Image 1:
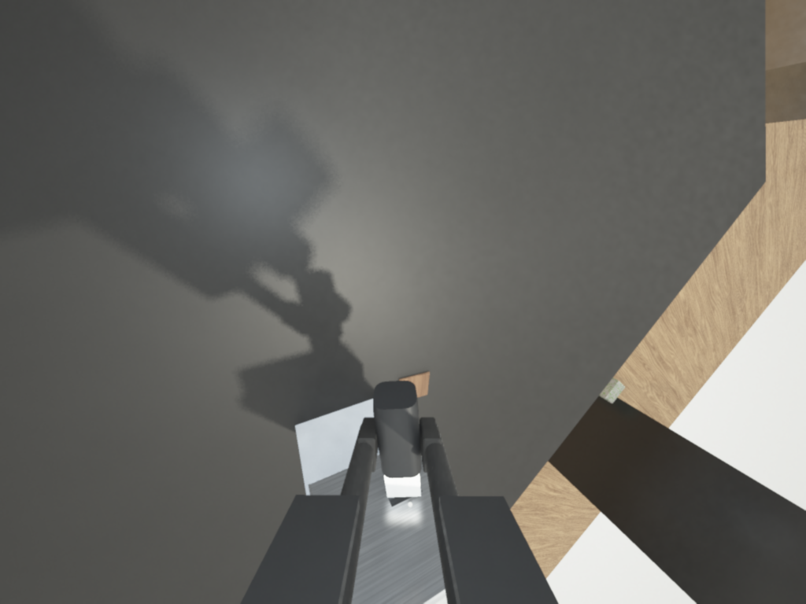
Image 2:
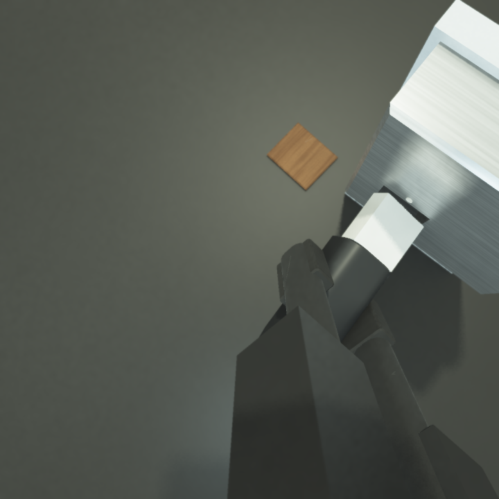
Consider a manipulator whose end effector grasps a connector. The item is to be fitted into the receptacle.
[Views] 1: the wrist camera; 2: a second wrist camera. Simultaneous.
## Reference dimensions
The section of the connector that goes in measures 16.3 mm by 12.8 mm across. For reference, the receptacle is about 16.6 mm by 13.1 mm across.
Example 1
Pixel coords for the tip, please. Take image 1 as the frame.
(403, 483)
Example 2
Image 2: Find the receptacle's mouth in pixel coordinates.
(400, 207)
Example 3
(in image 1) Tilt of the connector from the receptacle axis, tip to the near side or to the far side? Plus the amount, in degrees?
far side, 1 degree
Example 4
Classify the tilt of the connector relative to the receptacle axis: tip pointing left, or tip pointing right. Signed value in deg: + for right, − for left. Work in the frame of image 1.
2
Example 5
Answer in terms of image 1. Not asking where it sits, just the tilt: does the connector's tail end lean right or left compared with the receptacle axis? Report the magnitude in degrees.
left, 2 degrees
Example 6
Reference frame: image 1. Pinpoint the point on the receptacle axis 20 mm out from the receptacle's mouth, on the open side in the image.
(400, 460)
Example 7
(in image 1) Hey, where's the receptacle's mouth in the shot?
(401, 487)
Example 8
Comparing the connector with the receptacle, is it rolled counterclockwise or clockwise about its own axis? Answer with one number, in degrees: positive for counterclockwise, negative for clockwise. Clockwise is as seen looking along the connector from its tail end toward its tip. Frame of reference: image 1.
-25
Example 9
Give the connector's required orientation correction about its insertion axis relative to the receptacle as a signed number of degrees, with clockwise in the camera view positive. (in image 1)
-25°
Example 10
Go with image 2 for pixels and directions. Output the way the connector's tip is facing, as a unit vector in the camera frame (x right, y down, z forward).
[0.60, -0.80, 0.05]
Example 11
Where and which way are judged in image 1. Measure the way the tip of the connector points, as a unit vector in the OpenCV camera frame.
[0.08, 0.90, 0.43]
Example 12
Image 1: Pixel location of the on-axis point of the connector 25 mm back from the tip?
(400, 450)
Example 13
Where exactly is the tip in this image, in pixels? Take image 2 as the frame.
(394, 208)
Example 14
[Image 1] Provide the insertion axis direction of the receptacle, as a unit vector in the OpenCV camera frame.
[0.04, 0.91, 0.41]
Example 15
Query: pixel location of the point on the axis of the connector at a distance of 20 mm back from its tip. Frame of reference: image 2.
(356, 260)
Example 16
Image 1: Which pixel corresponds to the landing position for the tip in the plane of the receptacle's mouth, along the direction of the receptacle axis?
(403, 485)
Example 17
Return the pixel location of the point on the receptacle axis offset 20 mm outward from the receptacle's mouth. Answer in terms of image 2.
(360, 257)
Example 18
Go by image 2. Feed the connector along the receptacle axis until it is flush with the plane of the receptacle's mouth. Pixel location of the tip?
(397, 204)
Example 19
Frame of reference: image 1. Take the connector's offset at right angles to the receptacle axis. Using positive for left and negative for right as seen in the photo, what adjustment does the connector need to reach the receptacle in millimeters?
+1.1 mm
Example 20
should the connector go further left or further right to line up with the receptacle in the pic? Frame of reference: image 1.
further left
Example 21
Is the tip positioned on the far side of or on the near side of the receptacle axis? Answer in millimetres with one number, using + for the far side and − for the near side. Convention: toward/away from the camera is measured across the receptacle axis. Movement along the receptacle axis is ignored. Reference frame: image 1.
0.5
